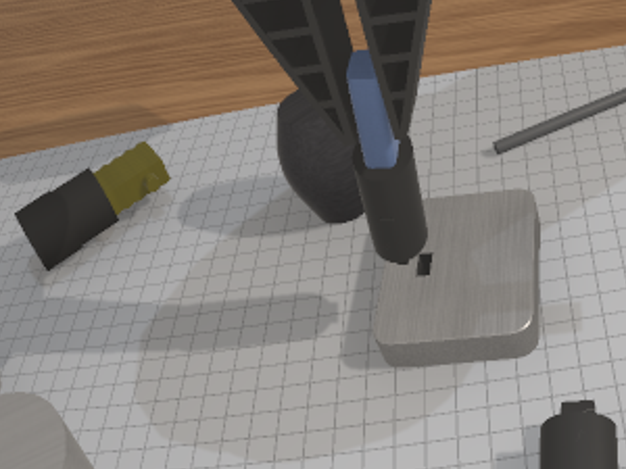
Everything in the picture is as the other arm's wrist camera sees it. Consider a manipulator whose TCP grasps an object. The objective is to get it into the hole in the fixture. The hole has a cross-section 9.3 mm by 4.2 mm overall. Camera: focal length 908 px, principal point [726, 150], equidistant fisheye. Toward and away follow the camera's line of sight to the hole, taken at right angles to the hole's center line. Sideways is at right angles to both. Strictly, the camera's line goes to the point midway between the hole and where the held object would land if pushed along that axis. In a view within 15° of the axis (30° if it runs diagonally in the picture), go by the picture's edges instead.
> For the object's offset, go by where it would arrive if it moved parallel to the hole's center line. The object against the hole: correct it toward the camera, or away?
away
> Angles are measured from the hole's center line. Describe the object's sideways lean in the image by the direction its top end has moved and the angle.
Right, 4°
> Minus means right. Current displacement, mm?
4.3 mm
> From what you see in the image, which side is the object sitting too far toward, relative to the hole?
The left
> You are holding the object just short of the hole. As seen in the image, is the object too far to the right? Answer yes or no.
No
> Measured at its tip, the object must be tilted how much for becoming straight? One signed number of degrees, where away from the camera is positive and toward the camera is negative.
-10°
